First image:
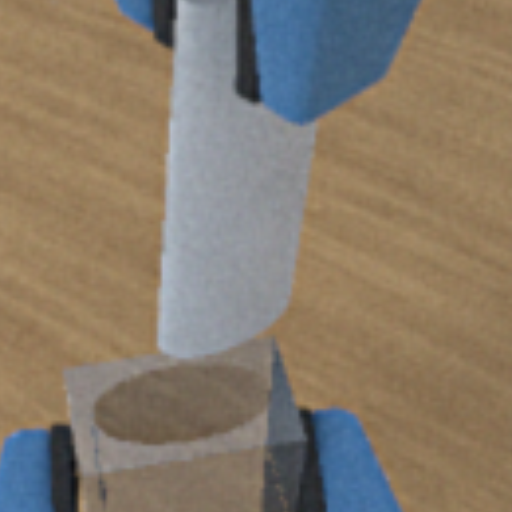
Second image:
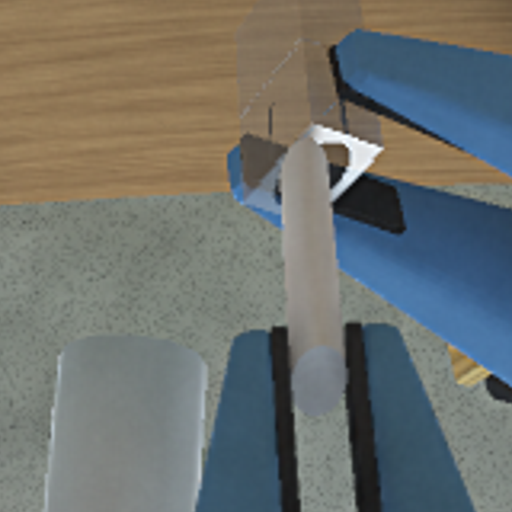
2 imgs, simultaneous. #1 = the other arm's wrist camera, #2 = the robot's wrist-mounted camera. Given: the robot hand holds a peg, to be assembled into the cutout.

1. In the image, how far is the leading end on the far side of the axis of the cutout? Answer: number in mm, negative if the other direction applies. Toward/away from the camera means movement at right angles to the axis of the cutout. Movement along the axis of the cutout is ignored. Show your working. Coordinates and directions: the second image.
The second image: leading end at (304, 176), cutout at (311, 176)
The first image: leading end at (225, 317), cutout at (182, 402)
Let g be the gap along the axis, d the offset away from the second image's camera, and s the offset to the right in the second image
s ≈ -1.0 mm
In the second image it looks -0.1 mm out along the axis: 0.77 g + 0.64 d = -0.1
In the first image it looks 7.5 mm out along the axis: 0.6 g - 0.56 d - 0.57 s = 7.5
Solving: g = 5.4 mm, d = -6.6 mm
=> -6.6
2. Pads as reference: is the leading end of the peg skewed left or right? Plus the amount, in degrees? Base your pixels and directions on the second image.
Right, 1°
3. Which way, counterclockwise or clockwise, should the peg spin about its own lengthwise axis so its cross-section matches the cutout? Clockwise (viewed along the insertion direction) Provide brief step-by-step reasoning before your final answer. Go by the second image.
Across its leading end, its midline runs from (280, 176) to (327, 176)
Matched to the cutout, that would run from (283, 168) to (324, 184)
So it's rolled about 28° counterclockwise
=> Clockwise
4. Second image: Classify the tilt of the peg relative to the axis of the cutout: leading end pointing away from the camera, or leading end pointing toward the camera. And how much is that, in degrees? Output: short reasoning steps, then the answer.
If it were straight, the peg would be seen about 50° from end-on
It's seen about 44° from end-on
Its tail end leans 50 - 44 = 6° toward the camera, so its leading end points away from the camera
=> Away, 6°
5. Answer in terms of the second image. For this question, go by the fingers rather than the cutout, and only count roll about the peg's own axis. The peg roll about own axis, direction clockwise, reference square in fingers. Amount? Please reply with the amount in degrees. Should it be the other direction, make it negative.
3
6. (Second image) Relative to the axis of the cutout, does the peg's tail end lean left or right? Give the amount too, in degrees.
Left, 1°
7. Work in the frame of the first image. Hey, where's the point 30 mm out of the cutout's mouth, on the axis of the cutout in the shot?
(177, 148)
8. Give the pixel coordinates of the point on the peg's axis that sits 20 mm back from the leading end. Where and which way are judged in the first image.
(245, 133)
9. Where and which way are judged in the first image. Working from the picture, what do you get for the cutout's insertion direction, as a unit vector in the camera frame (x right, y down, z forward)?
[0.03, 0.55, 0.83]
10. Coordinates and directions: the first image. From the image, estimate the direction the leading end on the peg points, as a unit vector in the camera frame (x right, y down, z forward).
[-0.04, 0.62, 0.78]
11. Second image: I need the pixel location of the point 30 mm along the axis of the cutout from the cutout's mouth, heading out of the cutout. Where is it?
(328, 355)
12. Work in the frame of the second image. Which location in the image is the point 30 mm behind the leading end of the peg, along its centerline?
(316, 353)
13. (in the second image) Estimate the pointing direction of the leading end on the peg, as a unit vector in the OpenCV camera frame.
[-0.04, -0.82, 0.57]
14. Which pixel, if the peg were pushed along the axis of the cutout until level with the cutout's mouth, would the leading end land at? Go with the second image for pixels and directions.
(301, 147)
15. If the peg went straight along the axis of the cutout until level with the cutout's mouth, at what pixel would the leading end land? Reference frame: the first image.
(224, 355)
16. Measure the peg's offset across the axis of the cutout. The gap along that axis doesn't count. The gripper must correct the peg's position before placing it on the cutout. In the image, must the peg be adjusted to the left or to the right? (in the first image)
To the left
